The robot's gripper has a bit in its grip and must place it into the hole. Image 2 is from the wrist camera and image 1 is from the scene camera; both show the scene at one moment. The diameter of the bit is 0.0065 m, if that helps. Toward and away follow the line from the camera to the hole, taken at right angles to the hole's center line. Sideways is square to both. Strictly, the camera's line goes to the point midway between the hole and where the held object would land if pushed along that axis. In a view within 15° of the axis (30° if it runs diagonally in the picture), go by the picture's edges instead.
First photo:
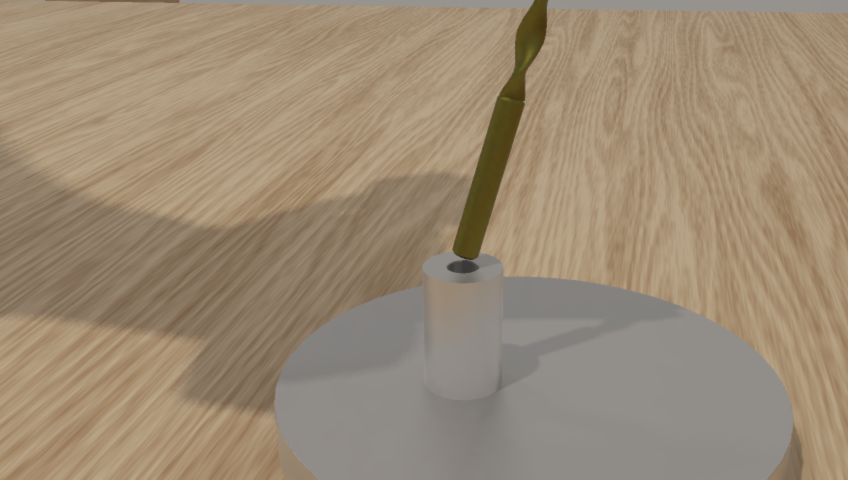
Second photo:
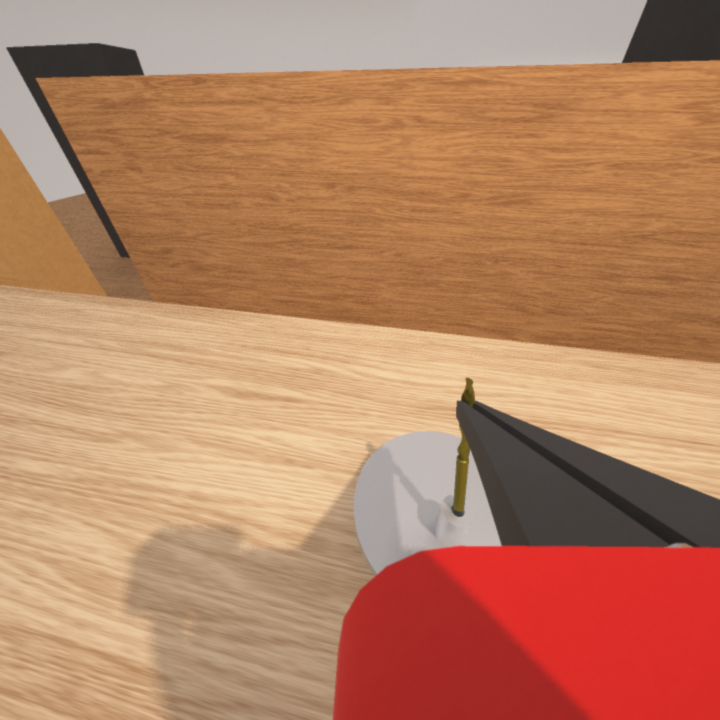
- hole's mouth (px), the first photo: (462, 266)
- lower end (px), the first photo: (464, 255)
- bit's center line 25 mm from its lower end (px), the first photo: (494, 155)
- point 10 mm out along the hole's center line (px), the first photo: (462, 227)
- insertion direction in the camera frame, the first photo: [0.02, 0.93, 0.37]
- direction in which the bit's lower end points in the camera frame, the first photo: [-0.26, 0.92, 0.29]
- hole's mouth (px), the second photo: (458, 510)
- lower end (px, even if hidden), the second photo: (458, 507)
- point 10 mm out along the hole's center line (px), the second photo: (461, 502)
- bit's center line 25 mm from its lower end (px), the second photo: (461, 476)
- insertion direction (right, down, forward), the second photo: [0.00, 0.76, 0.65]
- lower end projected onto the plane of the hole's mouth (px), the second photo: (457, 509)
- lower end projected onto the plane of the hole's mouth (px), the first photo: (464, 266)

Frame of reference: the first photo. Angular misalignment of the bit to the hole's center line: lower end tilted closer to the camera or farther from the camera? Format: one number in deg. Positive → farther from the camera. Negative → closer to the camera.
-5

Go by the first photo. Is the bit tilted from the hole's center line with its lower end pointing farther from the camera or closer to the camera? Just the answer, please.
closer

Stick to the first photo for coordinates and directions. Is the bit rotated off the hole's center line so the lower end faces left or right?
left

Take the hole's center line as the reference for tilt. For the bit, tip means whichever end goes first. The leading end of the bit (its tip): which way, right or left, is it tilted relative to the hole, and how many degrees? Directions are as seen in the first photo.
Left, 16°

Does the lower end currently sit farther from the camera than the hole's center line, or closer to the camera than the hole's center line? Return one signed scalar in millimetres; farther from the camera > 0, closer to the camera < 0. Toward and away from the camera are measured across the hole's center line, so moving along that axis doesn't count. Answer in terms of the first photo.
0.2

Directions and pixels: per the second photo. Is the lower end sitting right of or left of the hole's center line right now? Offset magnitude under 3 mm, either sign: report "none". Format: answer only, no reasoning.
none
